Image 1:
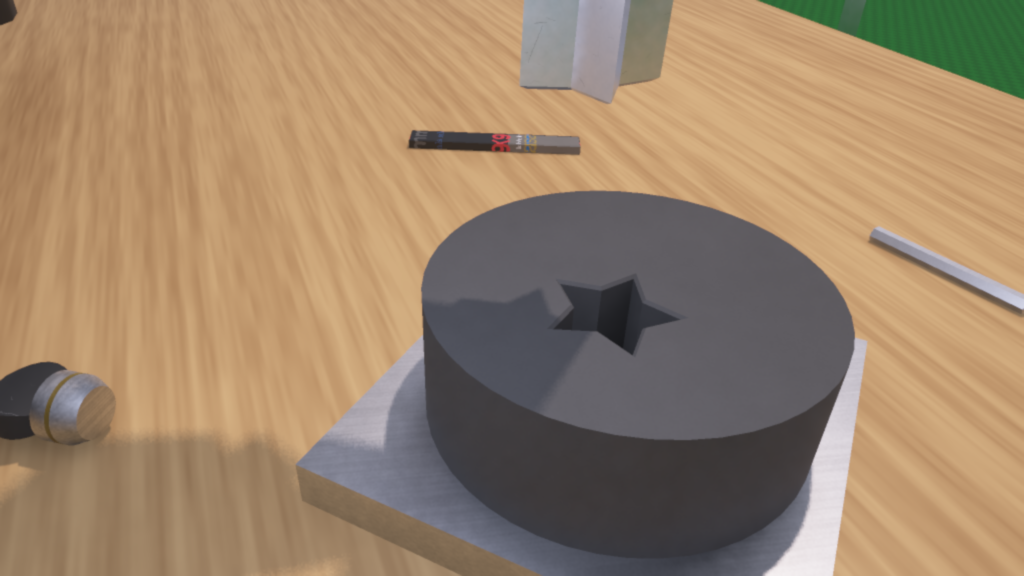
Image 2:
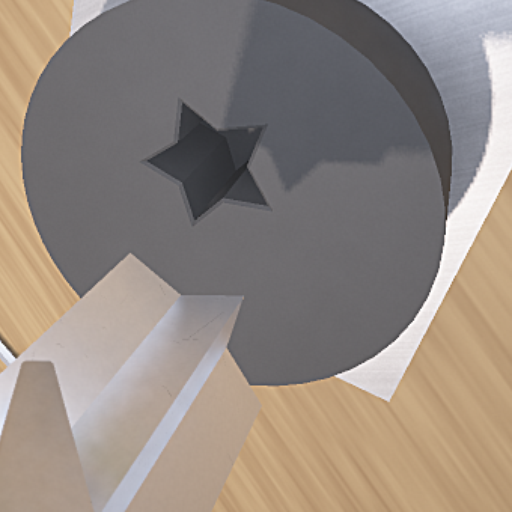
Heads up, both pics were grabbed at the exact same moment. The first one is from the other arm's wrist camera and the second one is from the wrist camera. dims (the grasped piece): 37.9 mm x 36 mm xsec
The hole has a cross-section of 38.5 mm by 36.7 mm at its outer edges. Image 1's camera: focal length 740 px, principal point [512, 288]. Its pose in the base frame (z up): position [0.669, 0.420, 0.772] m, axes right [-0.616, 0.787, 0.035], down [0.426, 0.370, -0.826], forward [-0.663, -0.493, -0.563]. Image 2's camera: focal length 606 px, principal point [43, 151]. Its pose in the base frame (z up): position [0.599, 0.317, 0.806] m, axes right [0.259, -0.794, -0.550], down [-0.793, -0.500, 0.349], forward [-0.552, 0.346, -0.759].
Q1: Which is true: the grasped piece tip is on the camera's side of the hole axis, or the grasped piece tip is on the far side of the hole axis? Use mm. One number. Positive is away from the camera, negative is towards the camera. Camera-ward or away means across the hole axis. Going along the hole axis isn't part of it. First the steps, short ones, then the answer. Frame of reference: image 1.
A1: Image 1: leading end at [582, 77], hole at [612, 309]
Image 2: leading end at [176, 336], hole at [207, 165]
Let g be the gap along the axis, d the offset away from image 1's camera, and s the offset to the right in image 1
s ≈ -15.2 mm
In image 1 it looks 58.7 mm out along the axis: 0.82 g + 0.58 d + 0.02 s = 58.7
In image 2 it looks 19.0 mm across the axis (right is positive): 0.68 d - 0.73 s = 19.0
Solving: g = 63.7 mm, d = 11.6 mm
=> 11.6

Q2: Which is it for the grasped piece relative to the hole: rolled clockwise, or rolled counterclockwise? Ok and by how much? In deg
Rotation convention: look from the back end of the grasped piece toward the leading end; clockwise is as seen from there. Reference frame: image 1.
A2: Counterclockwise, 5 degrees

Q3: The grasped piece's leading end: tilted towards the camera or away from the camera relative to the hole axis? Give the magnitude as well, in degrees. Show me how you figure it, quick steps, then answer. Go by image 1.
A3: Leading end at [582, 77]
10 mm back along its center line: [586, 38]
If it were straight, that would be at [586, 38]
The difference has a component of 0.5 px towards the camera
At about 1.13 px/mm, that's 0.5 / 1.13 = 0.4 mm
Its back end leans asin(0.4 / 10) = 2° that way, so its leading end points away from the camera
=> Away, 2 degrees
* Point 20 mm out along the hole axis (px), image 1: [620, 251]
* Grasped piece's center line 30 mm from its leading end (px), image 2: [104, 431]
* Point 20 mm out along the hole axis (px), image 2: [182, 192]
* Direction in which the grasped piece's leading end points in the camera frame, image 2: [0.57, -0.30, 0.76]
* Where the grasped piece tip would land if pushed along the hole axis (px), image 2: [262, 206]
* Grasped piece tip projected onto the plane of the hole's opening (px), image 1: [564, 282]

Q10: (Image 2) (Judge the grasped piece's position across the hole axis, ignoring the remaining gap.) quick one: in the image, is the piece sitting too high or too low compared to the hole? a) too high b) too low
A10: b
